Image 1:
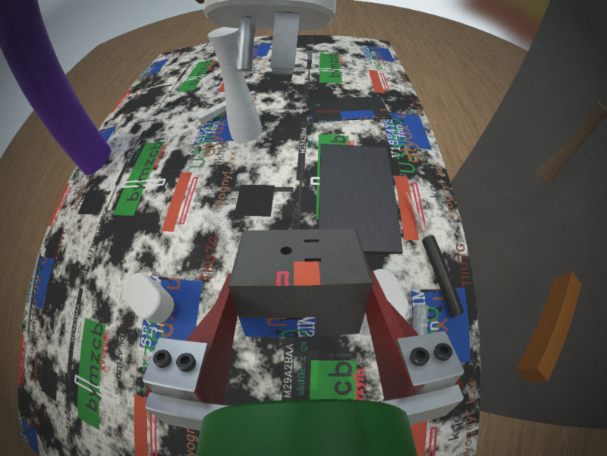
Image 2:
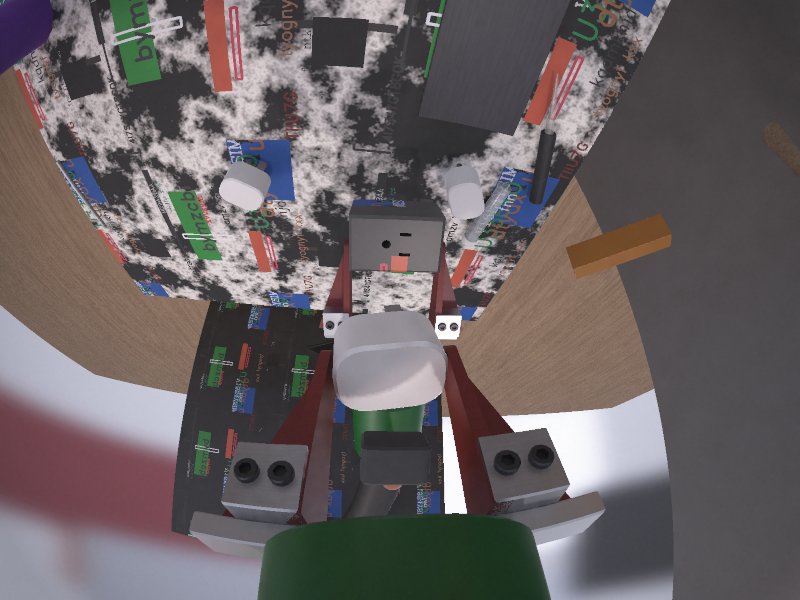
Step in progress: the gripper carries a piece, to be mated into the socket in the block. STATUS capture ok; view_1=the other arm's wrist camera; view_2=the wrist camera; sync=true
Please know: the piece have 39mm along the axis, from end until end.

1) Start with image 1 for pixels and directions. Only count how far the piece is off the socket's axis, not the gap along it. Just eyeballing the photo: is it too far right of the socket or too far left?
It's too far left.
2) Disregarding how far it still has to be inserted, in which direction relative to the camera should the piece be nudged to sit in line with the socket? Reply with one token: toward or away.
away
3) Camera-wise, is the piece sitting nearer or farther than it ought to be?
nearer
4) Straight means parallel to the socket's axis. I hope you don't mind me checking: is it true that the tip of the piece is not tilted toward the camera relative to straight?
No
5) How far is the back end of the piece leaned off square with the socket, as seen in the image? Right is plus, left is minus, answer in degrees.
5°
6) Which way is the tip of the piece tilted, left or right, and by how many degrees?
Left, 5 degrees
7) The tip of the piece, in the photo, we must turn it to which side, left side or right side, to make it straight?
right
